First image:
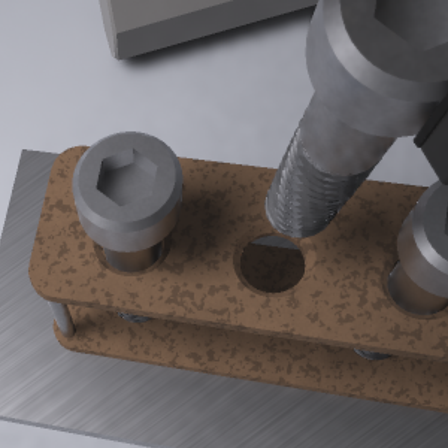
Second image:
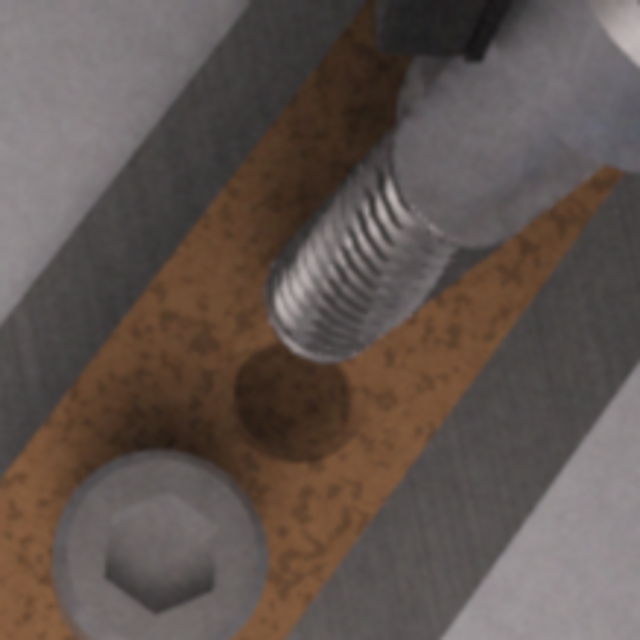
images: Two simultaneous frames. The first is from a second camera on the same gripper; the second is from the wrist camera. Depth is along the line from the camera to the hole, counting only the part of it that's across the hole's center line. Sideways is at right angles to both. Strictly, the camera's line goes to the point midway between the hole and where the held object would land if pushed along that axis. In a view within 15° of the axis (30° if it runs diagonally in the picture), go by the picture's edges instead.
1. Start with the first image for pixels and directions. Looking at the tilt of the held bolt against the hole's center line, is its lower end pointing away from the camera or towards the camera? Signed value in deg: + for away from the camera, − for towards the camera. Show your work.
If it were straight, the held bolt would be seen about 32° from end-on
It's seen about 23° from end-on
Its back end leans 32 - 23 = 9° towards the camera, so its lower end points away from the camera
Final answer: +9

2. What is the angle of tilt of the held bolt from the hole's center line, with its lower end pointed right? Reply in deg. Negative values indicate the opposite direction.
-5

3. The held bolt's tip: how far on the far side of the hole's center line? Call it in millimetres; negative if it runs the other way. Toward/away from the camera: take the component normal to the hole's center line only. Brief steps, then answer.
The first image: lower end at (299, 204), hole at (274, 259)
The second image: lower end at (322, 301), hole at (296, 390)
Let g be the gap along the axis, d the offset away from the first image's camera, and s the offset to the right in the first image
s ≈ 1.3 mm
In the first image it looks 12.6 mm out along the axis: 0.46 g + 0.89 d - 0.01 s = 12.6
In the second image it looks -2.8 mm across the axis (right is positive): -0.97 d + 0.26 s = -2.8
Solving: g = 21.2 mm, d = 3.2 mm
Final answer: +3.2
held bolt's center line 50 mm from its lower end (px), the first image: (376, 81)
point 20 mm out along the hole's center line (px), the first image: (288, 218)
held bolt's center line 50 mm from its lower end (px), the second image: (569, 72)
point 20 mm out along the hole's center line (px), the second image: (331, 331)
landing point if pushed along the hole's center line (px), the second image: (286, 367)
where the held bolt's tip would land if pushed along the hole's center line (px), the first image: (283, 249)

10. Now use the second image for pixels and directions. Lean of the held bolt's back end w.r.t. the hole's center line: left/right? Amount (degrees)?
right, 10°

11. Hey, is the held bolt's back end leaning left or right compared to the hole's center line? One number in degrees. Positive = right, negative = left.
+10
